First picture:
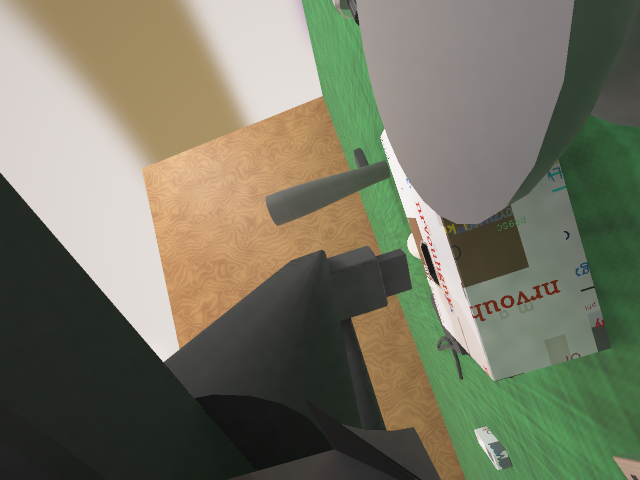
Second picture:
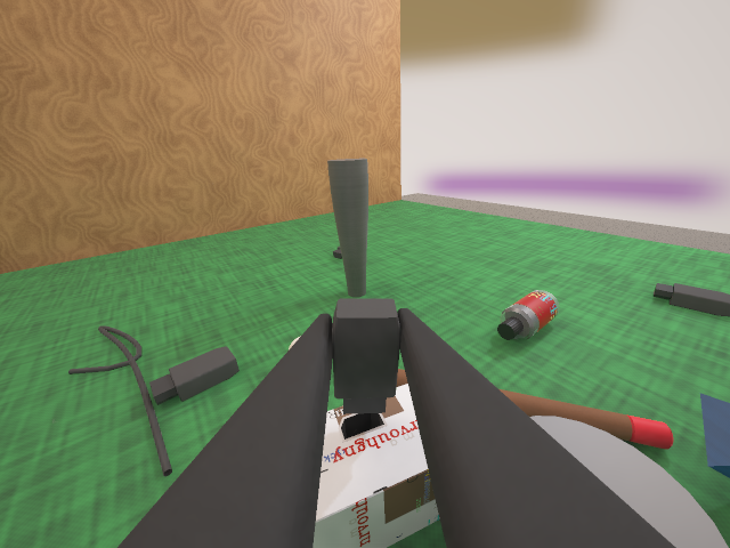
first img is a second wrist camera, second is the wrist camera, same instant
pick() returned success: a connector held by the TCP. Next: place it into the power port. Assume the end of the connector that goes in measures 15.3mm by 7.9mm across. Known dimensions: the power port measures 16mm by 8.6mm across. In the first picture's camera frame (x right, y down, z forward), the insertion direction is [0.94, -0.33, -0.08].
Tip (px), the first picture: (404, 266)
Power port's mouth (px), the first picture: (429, 263)
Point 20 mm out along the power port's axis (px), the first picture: (378, 280)
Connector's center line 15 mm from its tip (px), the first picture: (366, 278)
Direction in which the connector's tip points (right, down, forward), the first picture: [0.95, -0.30, 0.01]
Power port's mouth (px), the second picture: (361, 422)
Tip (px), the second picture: (364, 404)
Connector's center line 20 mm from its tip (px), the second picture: (365, 365)
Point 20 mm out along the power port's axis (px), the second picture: (357, 383)
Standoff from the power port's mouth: 9 mm
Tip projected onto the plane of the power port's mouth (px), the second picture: (365, 421)
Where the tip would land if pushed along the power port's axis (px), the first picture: (428, 259)
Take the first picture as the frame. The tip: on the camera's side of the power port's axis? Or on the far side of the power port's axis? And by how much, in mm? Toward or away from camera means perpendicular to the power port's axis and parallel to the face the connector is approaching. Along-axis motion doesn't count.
1 mm to the camera's side
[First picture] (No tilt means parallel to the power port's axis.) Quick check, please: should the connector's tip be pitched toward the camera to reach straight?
Yes
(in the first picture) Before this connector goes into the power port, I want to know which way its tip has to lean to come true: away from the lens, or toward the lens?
Toward the lens
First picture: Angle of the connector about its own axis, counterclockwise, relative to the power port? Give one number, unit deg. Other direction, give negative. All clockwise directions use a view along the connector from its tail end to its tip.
-18
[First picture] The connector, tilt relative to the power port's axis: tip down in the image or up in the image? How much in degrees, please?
1° down
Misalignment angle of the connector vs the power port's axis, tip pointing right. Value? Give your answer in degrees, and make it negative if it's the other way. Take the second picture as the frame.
-4
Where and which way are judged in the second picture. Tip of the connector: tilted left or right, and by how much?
Left by 4°
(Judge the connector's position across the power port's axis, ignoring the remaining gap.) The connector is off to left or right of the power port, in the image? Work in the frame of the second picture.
Right
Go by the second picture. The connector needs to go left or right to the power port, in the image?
Left
